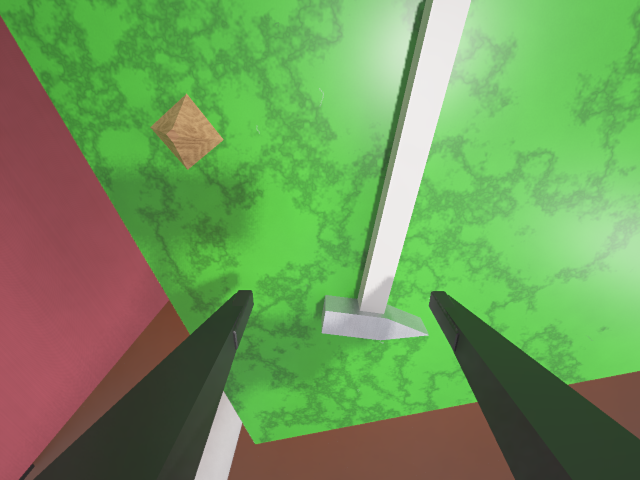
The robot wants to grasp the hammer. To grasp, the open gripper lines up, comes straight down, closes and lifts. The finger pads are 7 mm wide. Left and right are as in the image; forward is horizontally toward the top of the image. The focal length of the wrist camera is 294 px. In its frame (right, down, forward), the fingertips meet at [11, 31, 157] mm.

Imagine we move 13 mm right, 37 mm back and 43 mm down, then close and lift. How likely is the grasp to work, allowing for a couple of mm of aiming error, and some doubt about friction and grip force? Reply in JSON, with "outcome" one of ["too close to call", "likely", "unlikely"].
{"outcome": "too close to call"}

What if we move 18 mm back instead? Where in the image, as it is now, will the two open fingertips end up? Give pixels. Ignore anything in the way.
[256, 324] and [424, 326]

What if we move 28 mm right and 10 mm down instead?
[306, 287] and [473, 288]

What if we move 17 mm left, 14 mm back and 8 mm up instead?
[220, 329] and [398, 330]

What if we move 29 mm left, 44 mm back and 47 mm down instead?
[233, 311] and [360, 312]

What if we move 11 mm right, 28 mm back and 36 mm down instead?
[284, 302] and [421, 303]

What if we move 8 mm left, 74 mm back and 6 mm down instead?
[253, 387] and [397, 388]

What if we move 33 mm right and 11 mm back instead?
[315, 314] and [488, 315]
